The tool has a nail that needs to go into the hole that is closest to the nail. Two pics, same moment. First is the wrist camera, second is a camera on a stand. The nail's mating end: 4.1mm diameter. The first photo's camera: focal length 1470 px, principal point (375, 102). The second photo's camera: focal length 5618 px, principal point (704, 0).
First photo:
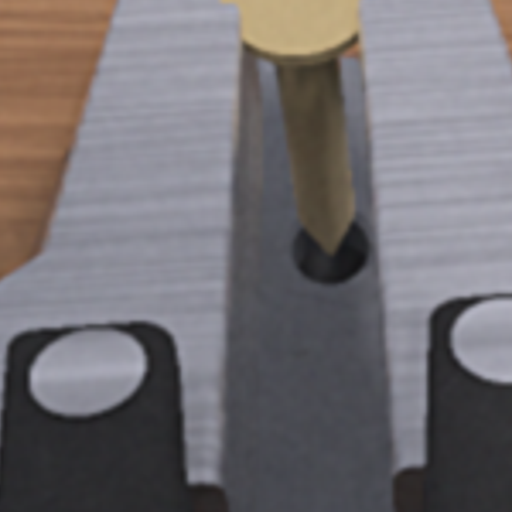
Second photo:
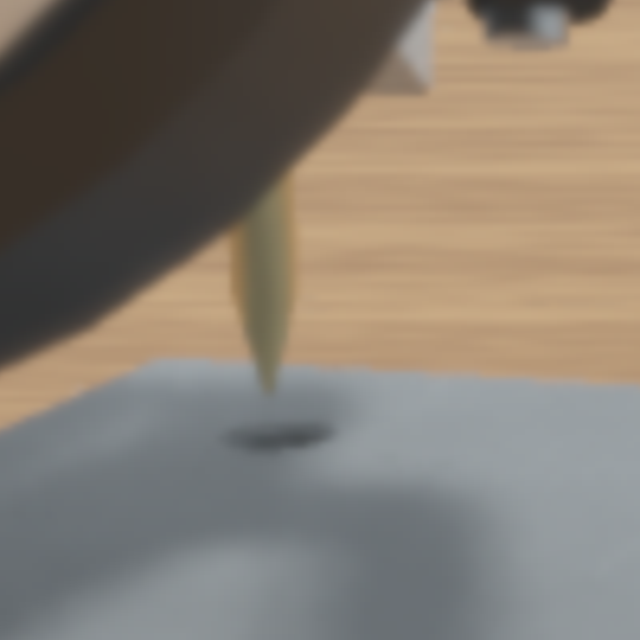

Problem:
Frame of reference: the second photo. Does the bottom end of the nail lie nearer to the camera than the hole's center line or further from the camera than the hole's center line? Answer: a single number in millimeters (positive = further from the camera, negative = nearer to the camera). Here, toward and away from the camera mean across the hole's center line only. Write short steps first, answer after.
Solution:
The second photo: tip at (269, 392), hole at (278, 435)
The first photo: tip at (330, 251), hole at (330, 245)
Let g be the gap along the axis, d the offset away from the second photo's camera, and s the offset to the right in the second photo
s ≈ -0.4 mm
In the second photo it looks 2.6 mm out along the axis: 0.97 g + 0.23 d = 2.6
In the first photo it looks -0.4 mm out along the axis: 0.46 g + 0.87 d + 0.16 s = -0.4
Solving: g = 3.2 mm, d = -2.1 mm
Final answer: -2.1

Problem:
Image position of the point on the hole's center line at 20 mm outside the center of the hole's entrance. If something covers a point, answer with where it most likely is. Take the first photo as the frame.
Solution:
(311, 105)

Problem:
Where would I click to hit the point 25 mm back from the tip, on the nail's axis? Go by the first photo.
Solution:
(306, 52)

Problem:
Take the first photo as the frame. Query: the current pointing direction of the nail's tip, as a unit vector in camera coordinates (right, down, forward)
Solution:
[0.04, 0.57, 0.82]

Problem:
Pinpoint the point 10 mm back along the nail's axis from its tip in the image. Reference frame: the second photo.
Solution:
(261, 226)

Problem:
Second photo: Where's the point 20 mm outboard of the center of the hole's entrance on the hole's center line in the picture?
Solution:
(260, 108)

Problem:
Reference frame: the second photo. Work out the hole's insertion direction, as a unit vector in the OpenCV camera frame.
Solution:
[0.04, 0.99, 0.16]

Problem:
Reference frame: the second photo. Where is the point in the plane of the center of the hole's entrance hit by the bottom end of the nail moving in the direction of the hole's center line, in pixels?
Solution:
(272, 444)

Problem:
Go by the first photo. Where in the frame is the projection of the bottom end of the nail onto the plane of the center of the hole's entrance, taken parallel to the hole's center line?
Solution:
(333, 270)
